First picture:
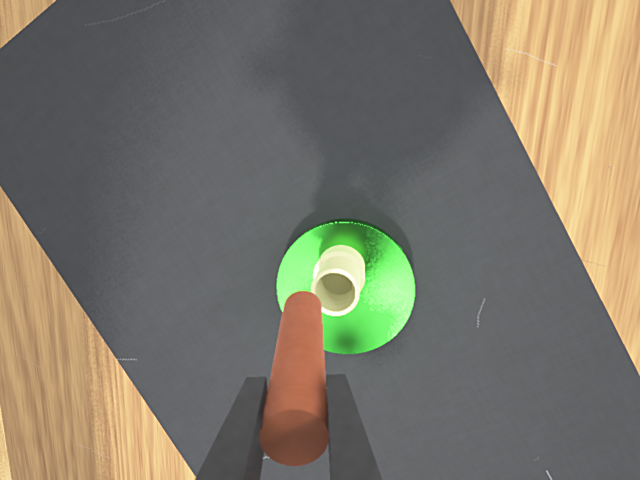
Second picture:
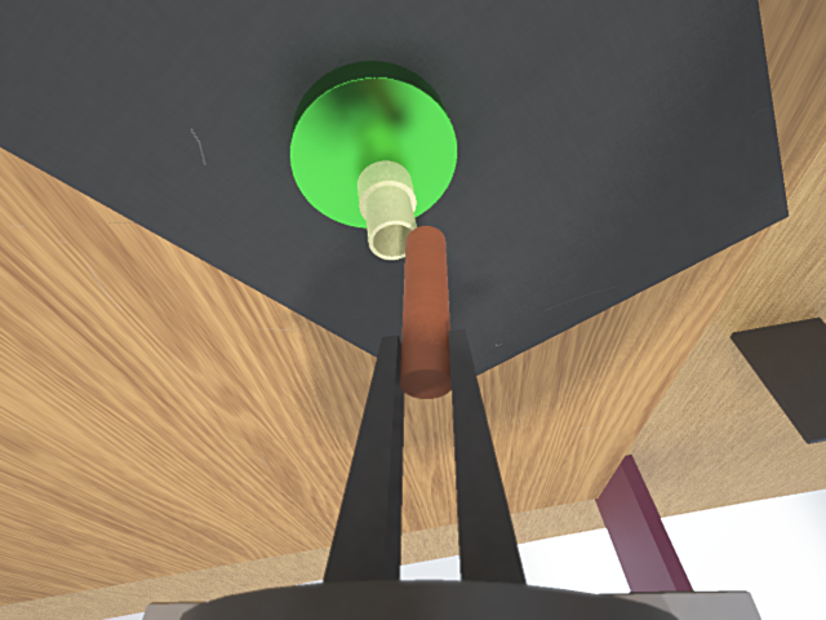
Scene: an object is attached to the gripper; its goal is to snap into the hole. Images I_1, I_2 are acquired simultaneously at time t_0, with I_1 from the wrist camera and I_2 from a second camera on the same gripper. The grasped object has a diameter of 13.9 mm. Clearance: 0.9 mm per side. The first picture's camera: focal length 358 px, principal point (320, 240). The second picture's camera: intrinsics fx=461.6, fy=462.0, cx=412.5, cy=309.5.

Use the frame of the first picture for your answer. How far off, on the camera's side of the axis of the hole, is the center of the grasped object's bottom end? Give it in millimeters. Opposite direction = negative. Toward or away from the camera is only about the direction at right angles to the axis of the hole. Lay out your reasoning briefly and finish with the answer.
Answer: The first picture: tip at (302, 308), hole at (334, 292)
The second picture: tip at (425, 242), hole at (394, 241)
Let g be the gap along the axis, d the offset away from the first picture's camera, and s the offset to the right in the first picture
s ≈ -9.1 mm
In the first picture it looks 8.4 mm out along the axis: 0.33 g + 0.94 d + 0.1 s = 8.4
In the second picture it looks 2.2 mm out along the axis: 0.66 g - 0.72 d - 0.22 s = 2.2
Solving: g = 8.0 mm, d = 7.1 mm
Answer: -7.1

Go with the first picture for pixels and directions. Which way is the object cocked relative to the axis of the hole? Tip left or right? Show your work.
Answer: Tip at (302, 308)
50 mm back along its center line: (296, 406)
If it were straight, that would be at (264, 390)
The difference has a component of 35.7 px right
At about 4.46 px/mm, that's 35.7 / 4.46 = 8.0 mm
Its back end leans asin(8.0 / 50) = 9° that way, so its tip points left
Answer: left

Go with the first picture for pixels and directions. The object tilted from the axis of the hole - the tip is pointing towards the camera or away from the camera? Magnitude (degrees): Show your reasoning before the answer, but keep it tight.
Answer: Tip at (302, 308)
50 mm back along its center line: (296, 406)
If it were straight, that would be at (264, 390)
The difference has a component of 4.8 px away from the camera
At about 3.92 px/mm, that's 4.8 / 3.92 = 1.2 mm
Its back end leans asin(1.2 / 50) = 1° that way, so its tip points towards the camera
Answer: 1° towards
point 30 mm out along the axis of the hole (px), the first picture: (326, 325)
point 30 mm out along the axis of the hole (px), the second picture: (404, 302)
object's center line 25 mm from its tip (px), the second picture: (426, 292)
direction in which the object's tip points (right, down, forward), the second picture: [0.01, -0.73, 0.69]
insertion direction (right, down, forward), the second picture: [-0.14, -0.76, 0.64]
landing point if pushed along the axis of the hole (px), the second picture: (422, 227)
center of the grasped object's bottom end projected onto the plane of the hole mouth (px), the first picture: (306, 300)

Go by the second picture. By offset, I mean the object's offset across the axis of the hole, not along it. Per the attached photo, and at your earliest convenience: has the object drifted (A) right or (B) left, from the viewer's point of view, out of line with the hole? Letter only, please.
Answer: A

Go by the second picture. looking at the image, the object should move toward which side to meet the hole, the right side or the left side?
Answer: the left side

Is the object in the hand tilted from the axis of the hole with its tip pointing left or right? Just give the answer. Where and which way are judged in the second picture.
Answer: right

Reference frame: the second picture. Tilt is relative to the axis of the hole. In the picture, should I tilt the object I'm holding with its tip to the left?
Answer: Yes

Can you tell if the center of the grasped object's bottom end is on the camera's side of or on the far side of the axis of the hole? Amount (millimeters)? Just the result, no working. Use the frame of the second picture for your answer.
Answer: 3.6 mm to the camera's side

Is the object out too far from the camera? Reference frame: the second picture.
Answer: No
